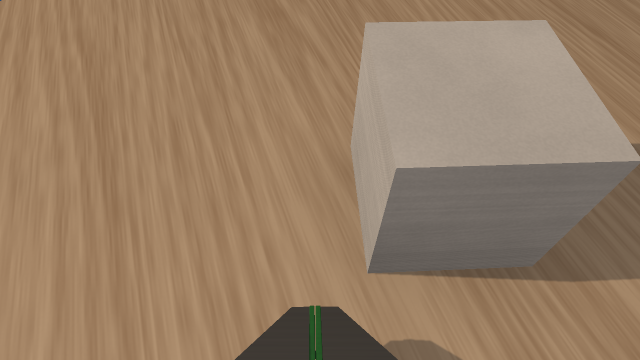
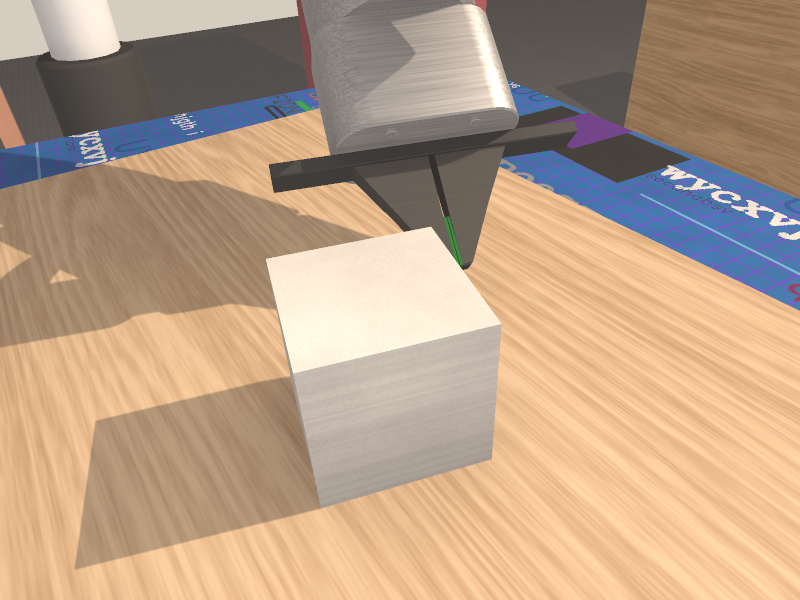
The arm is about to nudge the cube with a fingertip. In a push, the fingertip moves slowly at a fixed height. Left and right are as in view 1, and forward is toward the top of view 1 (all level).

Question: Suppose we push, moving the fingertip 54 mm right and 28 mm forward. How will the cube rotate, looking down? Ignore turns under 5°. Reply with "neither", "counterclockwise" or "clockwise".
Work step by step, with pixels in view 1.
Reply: The push goes from (314, 317) to (500, 221).
In view 1, it goes mostly right.
The center of mass is at (453, 151). Projected to the push's height, it's at (448, 163).
The push's line passes below the center of mass.
Pushing right, below the center of mass, turns it counterclockwise.
Answer: counterclockwise
